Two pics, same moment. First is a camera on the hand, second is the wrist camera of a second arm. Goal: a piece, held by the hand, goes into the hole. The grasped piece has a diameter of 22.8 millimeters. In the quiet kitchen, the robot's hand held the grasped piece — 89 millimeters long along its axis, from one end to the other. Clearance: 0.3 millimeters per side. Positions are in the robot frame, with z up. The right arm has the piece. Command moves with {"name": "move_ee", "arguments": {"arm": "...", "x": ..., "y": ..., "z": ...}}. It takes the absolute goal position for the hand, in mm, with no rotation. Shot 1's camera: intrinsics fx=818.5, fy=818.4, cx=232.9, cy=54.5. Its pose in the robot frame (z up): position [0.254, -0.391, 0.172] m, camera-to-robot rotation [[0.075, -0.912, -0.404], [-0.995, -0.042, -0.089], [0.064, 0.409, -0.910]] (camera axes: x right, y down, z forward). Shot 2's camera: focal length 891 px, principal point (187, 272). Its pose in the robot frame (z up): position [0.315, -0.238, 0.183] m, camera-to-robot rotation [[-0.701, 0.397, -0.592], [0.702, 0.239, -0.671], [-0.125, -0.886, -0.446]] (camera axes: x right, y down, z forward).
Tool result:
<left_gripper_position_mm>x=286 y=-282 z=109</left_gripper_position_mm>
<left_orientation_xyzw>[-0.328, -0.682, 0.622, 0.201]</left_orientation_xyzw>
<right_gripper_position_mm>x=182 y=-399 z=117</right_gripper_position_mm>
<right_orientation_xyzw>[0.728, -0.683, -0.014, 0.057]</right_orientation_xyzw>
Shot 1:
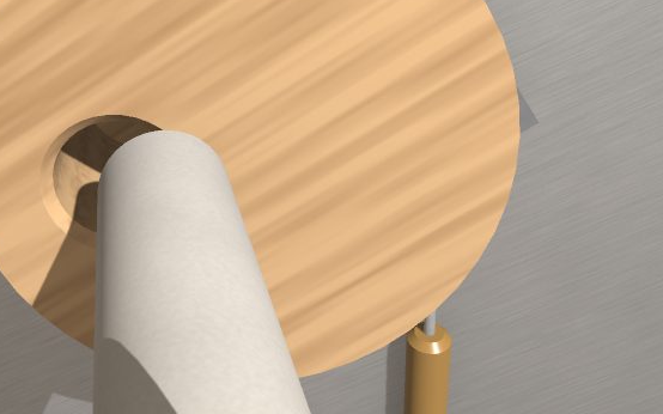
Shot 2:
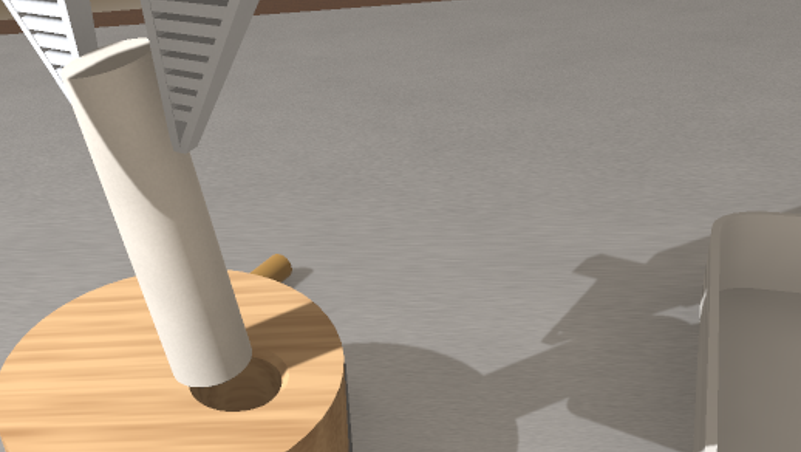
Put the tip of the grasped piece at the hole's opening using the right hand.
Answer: {"name": "move_ee", "arguments": {"arm": "right", "x": 181, "y": -391, "z": 115}}

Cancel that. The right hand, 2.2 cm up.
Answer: {"name": "move_ee", "arguments": {"arm": "right", "x": 182, "y": -399, "z": 139}}

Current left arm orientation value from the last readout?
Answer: [-0.328, -0.682, 0.622, 0.201]
